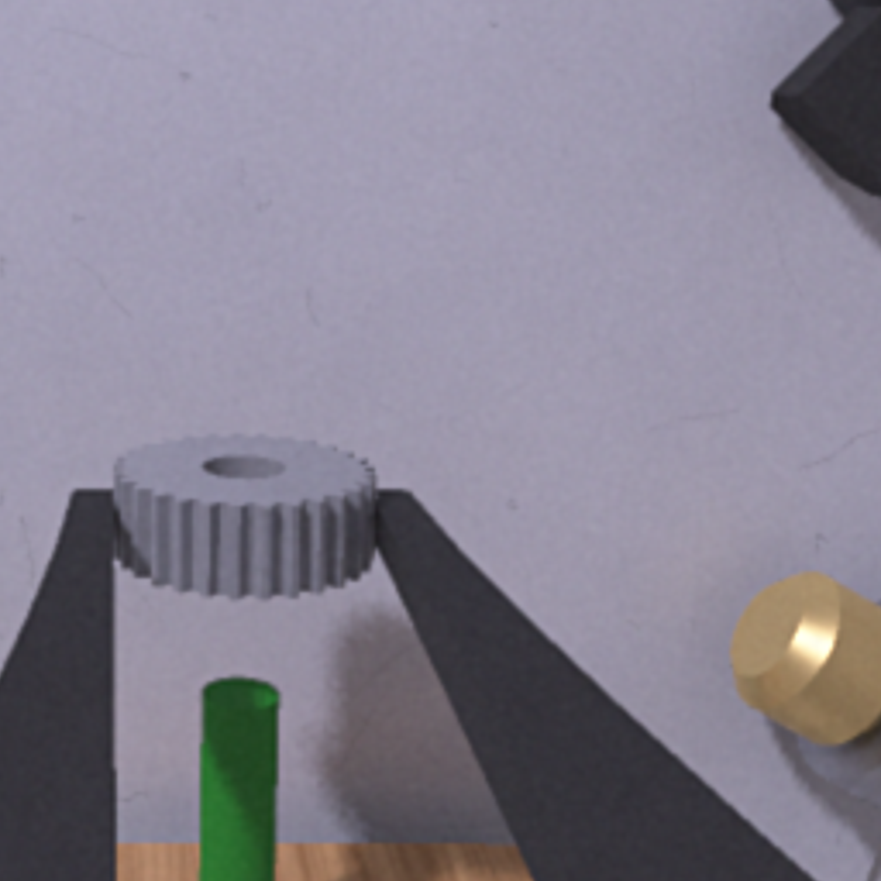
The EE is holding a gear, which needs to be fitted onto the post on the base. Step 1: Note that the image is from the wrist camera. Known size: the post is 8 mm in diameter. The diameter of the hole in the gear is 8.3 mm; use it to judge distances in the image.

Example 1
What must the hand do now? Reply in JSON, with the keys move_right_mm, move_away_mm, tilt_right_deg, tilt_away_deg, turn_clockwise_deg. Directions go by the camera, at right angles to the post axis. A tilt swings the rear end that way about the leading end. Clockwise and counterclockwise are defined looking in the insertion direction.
{"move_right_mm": 0.0, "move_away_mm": 0.0, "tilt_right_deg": 0, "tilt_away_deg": 0, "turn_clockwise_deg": 0}
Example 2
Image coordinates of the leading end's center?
[242, 553]
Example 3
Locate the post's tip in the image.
[240, 692]
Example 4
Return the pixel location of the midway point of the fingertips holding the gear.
[239, 504]
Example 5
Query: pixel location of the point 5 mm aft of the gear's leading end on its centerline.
[243, 505]
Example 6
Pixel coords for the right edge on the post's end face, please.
[279, 694]
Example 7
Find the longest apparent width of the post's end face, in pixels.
79 px
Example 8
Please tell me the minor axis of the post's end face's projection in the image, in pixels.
32 px
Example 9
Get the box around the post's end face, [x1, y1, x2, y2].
[201, 676, 279, 709]
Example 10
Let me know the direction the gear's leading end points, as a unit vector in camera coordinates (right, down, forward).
[0.00, 0.99, 0.17]
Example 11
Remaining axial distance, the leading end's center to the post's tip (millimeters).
14.7 mm
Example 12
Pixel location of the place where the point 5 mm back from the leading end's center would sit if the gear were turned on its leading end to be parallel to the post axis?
[243, 505]
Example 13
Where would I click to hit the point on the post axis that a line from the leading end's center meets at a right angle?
[242, 553]
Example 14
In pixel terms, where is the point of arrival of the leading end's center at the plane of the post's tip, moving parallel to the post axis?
[240, 692]
